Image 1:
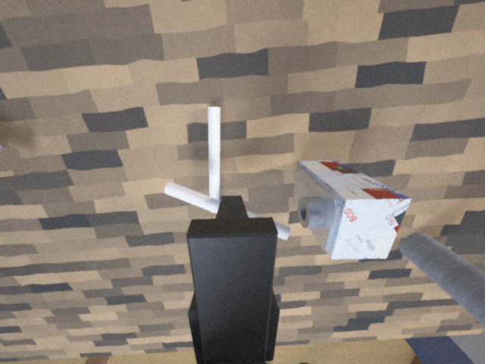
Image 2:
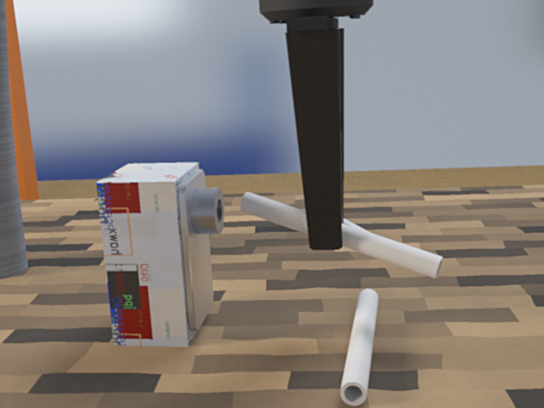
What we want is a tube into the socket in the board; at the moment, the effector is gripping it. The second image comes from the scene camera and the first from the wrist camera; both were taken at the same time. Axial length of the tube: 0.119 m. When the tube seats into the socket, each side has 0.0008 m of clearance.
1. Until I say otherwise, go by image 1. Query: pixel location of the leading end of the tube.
(287, 233)
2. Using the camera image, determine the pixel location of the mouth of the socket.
(303, 212)
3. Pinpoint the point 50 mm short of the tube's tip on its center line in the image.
(234, 213)
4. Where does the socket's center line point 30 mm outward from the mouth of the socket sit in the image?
(267, 212)
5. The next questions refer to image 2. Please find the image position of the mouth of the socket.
(219, 210)
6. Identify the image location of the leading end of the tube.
(244, 201)
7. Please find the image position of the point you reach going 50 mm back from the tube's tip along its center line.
(322, 227)
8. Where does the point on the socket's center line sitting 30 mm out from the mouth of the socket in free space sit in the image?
(272, 210)
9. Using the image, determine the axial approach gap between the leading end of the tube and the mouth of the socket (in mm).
11 mm
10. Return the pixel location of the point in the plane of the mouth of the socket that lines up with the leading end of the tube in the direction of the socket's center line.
(227, 201)
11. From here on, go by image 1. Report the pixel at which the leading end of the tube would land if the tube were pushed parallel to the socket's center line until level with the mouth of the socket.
(299, 233)
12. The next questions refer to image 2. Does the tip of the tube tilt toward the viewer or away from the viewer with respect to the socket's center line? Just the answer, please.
Away
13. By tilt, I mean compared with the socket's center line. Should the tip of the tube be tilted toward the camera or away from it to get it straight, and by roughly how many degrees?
Toward the camera, 12°
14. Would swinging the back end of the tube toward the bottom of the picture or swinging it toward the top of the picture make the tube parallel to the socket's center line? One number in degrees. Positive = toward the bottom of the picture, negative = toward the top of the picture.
-18
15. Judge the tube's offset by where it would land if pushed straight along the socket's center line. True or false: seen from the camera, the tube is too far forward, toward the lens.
False
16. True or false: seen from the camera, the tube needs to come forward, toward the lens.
True
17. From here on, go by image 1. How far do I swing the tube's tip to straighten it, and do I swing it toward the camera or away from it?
3°, away from the camera
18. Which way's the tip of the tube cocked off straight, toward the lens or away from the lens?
Toward
